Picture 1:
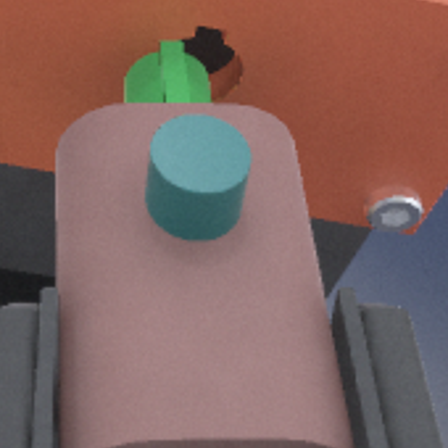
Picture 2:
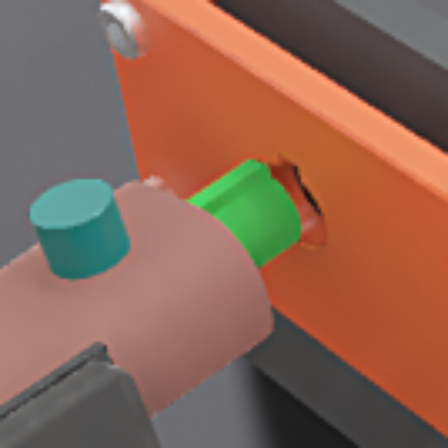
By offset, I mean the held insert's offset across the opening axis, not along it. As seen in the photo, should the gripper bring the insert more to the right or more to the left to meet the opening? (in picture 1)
It should bring it more to the right.
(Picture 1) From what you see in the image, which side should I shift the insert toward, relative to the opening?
The right
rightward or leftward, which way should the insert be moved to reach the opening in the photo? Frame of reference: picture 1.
rightward
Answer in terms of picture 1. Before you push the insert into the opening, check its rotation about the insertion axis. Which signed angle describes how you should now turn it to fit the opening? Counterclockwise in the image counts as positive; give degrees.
-12.0°
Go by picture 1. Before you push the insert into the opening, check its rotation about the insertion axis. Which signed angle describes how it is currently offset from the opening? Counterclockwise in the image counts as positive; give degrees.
+12.0°
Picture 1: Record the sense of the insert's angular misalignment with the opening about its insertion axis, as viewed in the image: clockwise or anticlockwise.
anticlockwise
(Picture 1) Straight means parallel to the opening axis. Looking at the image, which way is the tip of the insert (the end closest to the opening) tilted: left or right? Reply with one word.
left
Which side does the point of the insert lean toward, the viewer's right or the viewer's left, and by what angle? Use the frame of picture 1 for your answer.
The viewer's left, 1.8°
